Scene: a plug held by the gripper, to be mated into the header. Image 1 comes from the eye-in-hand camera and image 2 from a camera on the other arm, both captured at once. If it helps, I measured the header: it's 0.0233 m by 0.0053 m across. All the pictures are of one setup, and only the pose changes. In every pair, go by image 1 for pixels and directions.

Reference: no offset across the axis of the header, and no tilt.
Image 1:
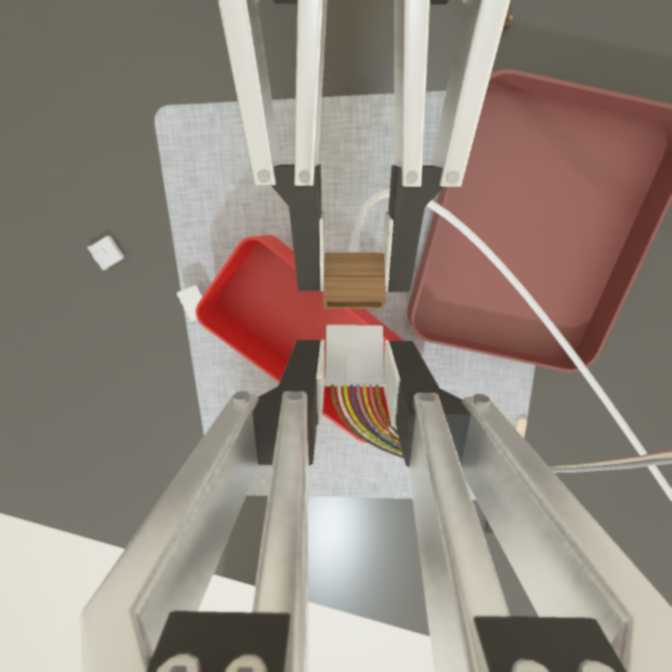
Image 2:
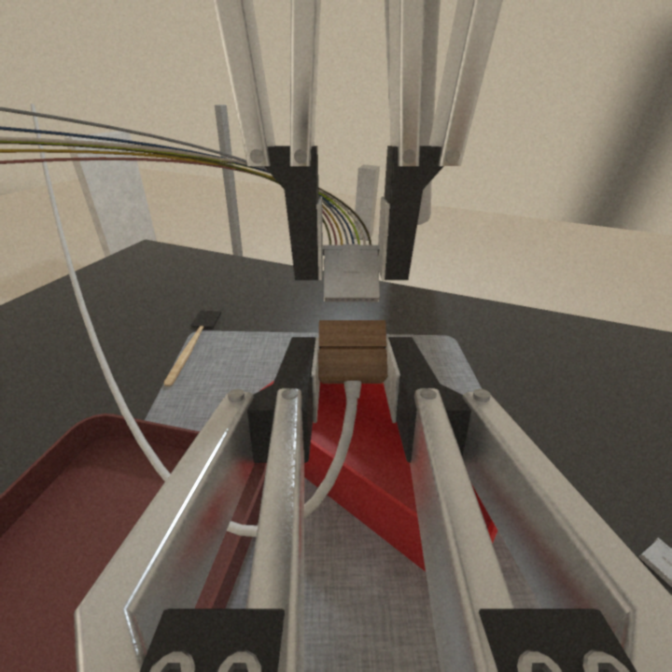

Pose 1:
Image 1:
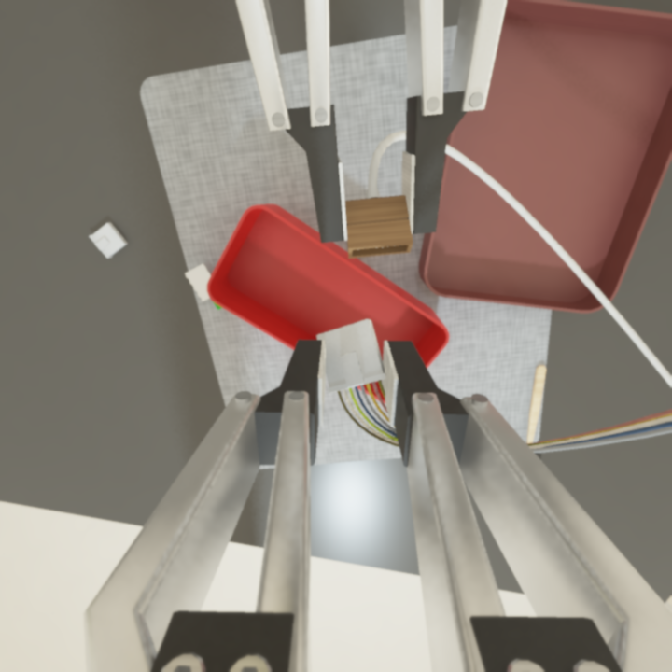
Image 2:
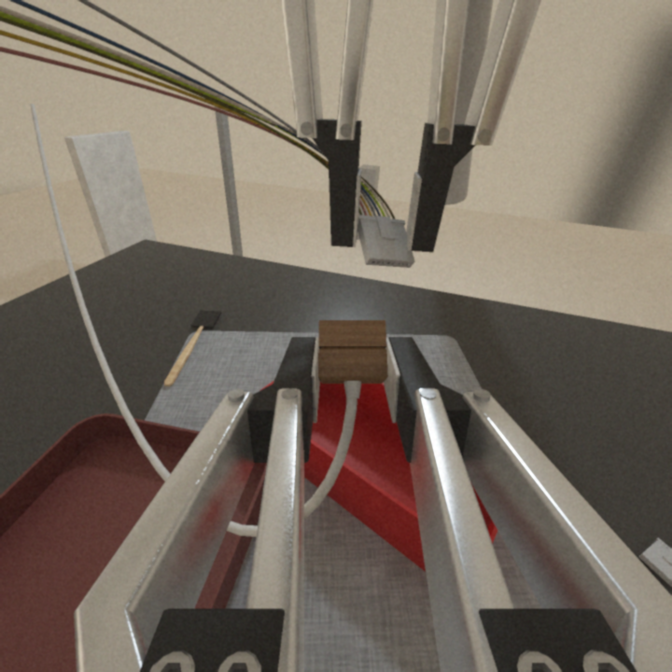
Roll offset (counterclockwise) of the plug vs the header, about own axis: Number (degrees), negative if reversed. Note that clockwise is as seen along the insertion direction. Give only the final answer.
19

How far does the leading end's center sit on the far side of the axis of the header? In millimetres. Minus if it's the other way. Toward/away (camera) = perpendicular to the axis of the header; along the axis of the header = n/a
4.3
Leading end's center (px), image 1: (343, 327)
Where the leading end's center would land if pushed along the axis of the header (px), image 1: (337, 261)
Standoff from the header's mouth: 30.5 mm

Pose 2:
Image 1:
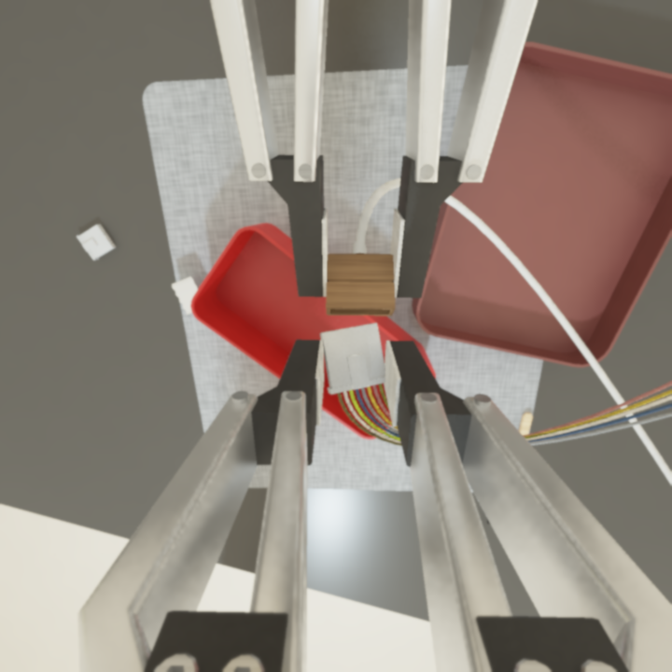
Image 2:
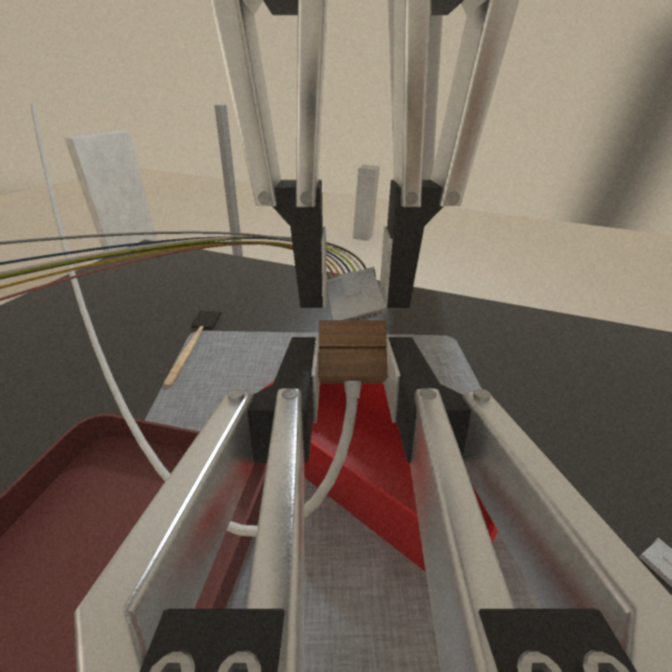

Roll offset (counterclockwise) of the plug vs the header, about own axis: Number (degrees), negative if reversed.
-10

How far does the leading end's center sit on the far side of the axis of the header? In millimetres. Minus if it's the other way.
6.0
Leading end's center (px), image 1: (348, 327)
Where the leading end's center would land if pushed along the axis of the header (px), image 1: (348, 317)
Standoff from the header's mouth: 4.6 mm
